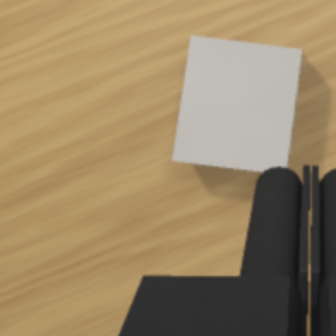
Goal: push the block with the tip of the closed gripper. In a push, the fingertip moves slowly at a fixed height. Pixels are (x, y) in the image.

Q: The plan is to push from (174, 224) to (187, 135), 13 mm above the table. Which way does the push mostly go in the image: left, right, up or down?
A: up

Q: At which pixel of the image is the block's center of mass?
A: (241, 103)

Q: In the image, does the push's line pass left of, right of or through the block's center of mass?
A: Left of it

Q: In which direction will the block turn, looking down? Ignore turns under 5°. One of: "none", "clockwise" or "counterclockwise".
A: clockwise
